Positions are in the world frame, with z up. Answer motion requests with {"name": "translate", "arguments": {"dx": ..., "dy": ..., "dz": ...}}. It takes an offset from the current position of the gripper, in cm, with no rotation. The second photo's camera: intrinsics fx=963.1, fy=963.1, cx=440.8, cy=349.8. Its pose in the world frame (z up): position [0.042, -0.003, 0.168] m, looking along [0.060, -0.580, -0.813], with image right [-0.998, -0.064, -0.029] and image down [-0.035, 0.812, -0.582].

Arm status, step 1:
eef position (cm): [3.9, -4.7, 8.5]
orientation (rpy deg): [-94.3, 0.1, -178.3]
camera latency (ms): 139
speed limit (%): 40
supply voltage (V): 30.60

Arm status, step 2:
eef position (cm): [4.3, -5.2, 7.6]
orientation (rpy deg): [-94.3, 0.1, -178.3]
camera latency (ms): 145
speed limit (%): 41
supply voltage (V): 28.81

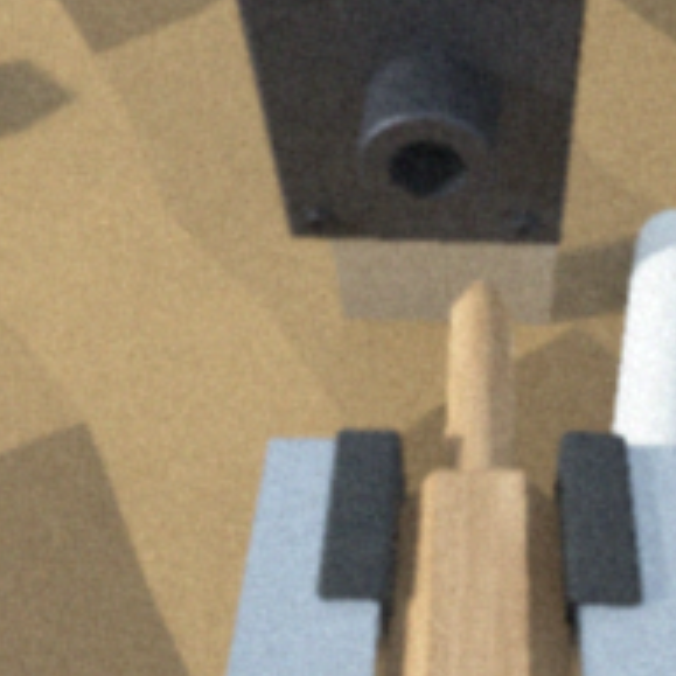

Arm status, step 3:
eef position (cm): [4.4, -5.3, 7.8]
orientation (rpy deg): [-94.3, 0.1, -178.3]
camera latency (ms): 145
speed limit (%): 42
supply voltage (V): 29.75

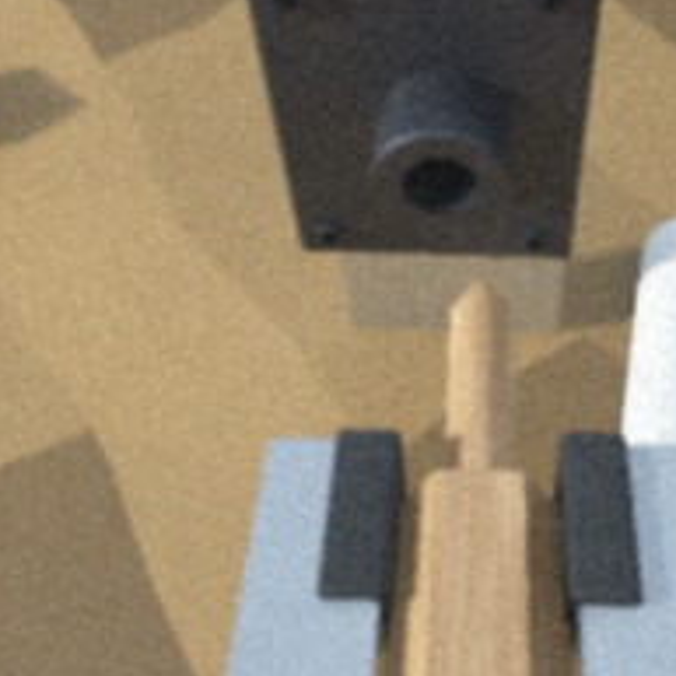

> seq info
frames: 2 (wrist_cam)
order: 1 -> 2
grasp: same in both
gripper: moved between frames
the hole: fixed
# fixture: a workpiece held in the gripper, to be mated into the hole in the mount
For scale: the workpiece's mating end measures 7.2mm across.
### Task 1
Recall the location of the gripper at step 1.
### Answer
[3.9, -4.7, 8.5]

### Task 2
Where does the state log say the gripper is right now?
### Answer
[4.4, -5.3, 7.8]
